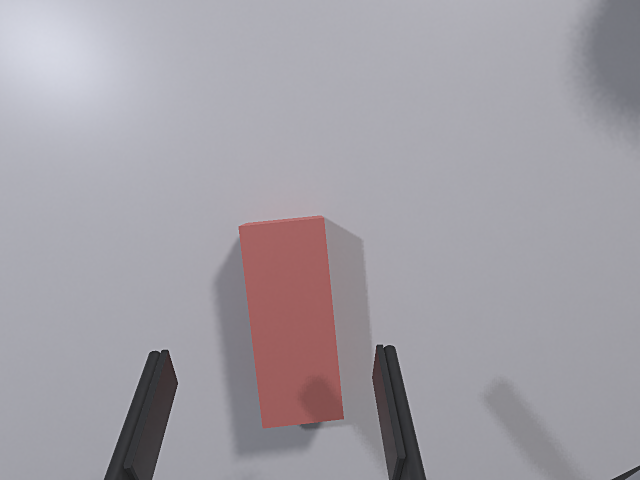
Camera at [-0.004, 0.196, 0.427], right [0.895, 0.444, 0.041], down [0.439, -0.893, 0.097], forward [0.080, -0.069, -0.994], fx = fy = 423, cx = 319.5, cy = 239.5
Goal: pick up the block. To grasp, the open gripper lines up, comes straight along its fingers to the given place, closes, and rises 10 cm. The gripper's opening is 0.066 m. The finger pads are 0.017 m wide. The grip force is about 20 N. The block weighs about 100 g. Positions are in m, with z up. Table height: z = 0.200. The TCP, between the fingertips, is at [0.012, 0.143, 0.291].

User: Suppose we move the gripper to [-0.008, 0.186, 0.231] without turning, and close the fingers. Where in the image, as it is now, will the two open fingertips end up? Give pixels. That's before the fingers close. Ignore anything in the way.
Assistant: [213, 214] and [356, 212]

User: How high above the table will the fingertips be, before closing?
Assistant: 0.031 m

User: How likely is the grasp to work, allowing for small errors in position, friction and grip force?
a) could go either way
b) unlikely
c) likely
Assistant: a

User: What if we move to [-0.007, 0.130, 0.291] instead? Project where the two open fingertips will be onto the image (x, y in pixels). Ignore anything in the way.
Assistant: [103, 378] and [305, 373]

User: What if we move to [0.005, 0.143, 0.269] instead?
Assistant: [175, 335] and [348, 331]
